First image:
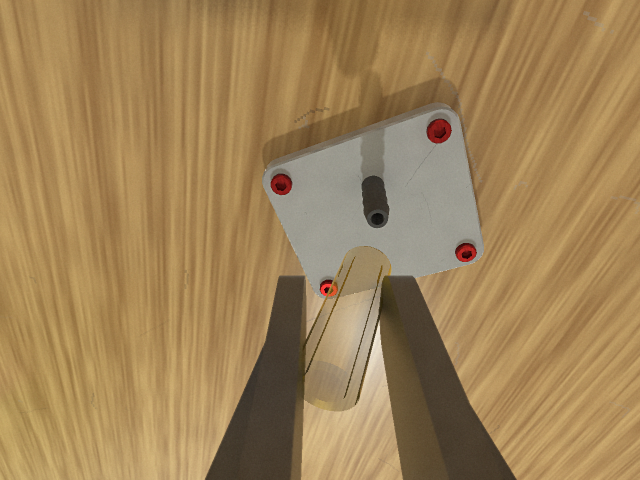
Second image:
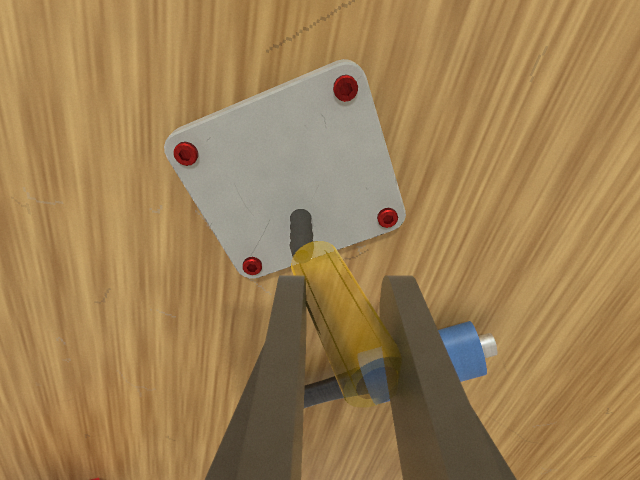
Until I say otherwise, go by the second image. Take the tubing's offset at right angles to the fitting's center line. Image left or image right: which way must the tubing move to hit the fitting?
Image left
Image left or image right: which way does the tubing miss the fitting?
Image right
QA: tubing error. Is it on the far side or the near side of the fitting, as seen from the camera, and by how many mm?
Near side, 5.5 mm
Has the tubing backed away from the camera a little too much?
No
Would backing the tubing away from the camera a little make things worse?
No
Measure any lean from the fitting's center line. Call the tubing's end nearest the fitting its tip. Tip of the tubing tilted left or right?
Left
